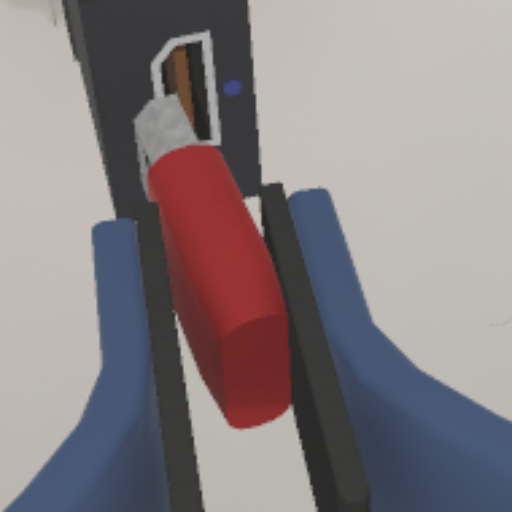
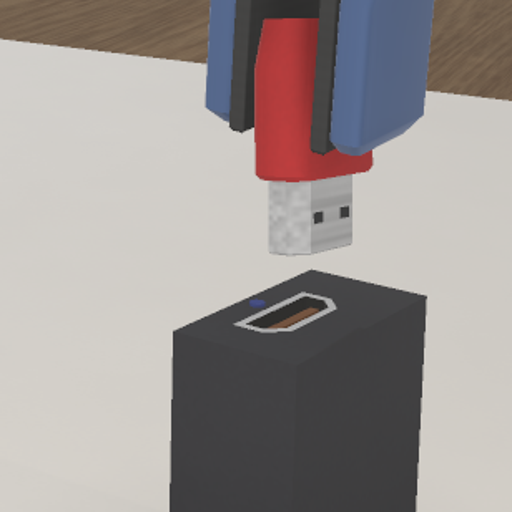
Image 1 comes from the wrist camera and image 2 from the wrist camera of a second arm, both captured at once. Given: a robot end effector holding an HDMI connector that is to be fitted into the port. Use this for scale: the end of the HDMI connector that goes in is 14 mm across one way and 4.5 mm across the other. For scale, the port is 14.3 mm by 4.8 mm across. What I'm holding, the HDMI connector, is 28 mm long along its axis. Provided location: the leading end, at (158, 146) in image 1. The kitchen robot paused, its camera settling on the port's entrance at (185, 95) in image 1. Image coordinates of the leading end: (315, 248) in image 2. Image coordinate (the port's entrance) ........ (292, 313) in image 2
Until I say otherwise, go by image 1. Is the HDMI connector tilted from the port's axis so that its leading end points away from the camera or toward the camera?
toward
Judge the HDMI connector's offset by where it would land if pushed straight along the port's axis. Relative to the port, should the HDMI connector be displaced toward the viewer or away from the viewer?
Away from the viewer
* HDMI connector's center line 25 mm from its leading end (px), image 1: (246, 347)
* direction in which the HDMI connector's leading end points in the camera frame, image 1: [-0.30, -0.63, 0.71]
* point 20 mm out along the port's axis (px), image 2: (297, 159)
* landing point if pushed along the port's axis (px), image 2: (312, 328)
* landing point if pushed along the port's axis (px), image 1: (140, 84)
